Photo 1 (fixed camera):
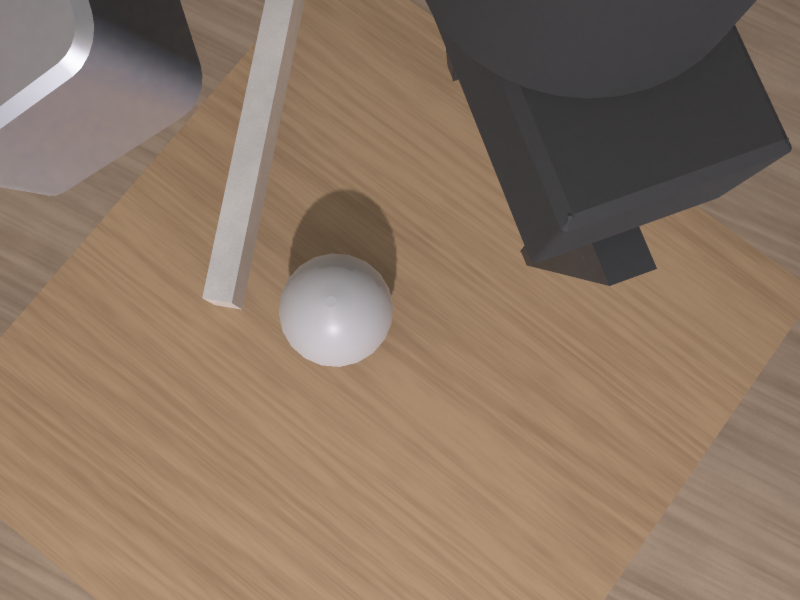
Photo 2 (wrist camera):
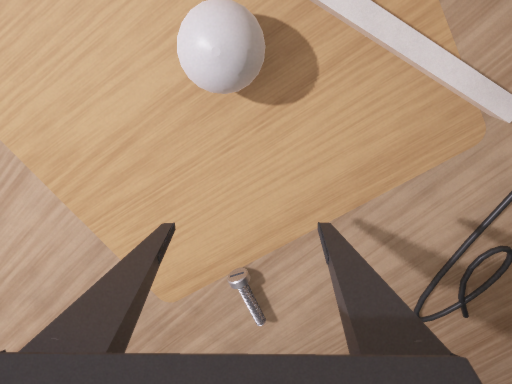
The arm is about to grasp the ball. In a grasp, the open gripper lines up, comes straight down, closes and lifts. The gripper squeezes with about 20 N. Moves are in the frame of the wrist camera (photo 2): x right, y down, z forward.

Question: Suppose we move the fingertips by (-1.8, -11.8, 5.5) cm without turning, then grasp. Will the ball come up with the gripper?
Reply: Yes
